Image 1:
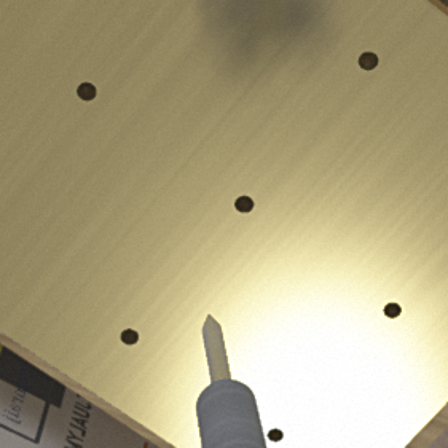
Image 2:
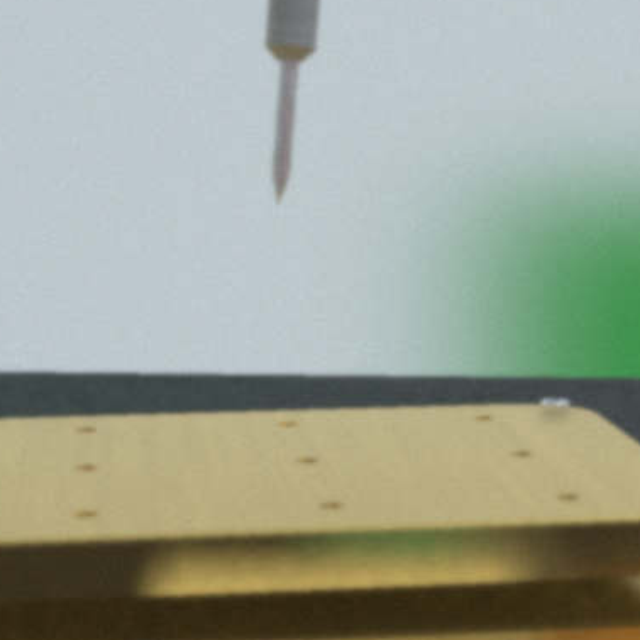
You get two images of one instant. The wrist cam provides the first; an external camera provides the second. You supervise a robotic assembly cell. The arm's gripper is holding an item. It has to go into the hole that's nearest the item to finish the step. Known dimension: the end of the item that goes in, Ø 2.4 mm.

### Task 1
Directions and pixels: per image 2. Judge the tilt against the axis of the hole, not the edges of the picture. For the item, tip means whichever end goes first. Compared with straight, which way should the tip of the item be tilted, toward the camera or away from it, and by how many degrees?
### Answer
Away from the camera, 7°
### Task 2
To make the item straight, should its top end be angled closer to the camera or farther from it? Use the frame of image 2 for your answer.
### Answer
It should be angled closer to the camera.
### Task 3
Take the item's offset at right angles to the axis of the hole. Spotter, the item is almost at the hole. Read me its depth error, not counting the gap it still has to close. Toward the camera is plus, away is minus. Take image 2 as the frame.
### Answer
+2 mm
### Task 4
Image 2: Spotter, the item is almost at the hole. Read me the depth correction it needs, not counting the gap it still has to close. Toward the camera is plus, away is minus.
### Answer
-2 mm
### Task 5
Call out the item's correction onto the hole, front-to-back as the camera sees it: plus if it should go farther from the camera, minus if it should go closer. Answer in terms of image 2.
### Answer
+2 mm
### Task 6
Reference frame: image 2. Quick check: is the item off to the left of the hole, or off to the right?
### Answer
It's off to the left.
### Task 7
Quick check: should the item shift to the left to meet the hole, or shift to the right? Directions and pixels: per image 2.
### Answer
It should shift to the right.
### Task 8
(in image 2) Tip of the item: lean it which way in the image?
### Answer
Right
